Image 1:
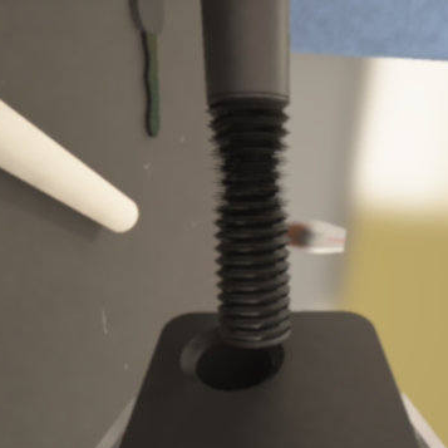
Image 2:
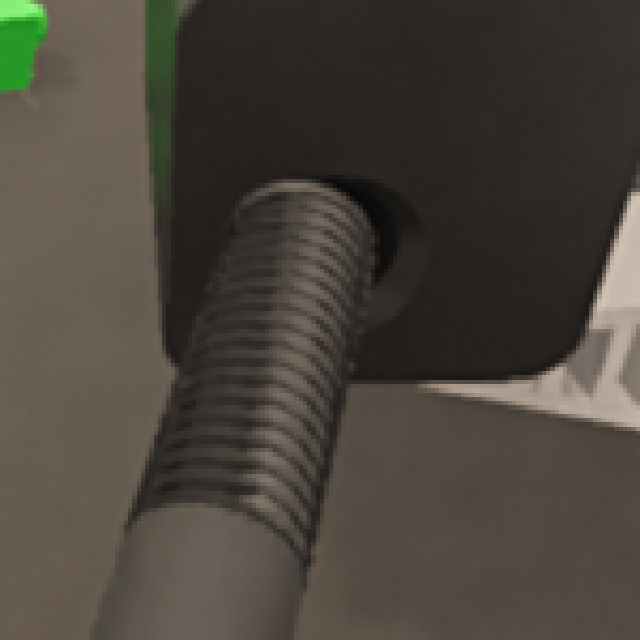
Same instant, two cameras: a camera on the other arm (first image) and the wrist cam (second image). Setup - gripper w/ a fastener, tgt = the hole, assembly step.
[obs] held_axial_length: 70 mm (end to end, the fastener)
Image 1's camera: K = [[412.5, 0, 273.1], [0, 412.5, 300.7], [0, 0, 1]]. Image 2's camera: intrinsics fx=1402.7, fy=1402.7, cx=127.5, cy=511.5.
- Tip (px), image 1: (255, 334)
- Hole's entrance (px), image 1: (233, 354)
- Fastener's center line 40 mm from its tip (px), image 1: (246, 60)
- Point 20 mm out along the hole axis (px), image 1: (225, 239)
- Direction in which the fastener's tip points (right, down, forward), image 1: [0.02, 0.96, 0.29]
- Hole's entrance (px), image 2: (324, 264)
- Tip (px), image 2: (300, 242)
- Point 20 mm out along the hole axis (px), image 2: (359, 435)
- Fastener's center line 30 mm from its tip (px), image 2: (225, 517)
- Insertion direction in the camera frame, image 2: [-0.03, -0.73, 0.69]
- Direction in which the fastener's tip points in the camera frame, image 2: [0.24, -0.71, 0.66]
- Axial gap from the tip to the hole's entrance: 2.0 mm
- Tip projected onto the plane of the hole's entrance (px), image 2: (297, 227)
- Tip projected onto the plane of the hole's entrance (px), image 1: (255, 344)

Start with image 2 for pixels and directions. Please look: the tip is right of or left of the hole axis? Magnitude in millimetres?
Left, 1.5 mm

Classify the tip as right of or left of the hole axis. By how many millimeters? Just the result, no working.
Left, 1.5 mm

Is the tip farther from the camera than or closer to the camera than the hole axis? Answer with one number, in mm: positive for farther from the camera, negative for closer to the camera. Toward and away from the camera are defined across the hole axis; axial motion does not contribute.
-4.1

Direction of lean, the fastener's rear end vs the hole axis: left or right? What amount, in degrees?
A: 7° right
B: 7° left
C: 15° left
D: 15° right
C

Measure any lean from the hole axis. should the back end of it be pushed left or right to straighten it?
right

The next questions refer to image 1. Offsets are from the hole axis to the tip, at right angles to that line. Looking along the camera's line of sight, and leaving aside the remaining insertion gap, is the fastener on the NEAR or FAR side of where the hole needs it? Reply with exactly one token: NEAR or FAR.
FAR

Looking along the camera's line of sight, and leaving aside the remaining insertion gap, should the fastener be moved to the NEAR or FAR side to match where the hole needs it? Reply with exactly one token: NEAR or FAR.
NEAR

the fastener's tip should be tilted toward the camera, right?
no

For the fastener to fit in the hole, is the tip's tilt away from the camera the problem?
No
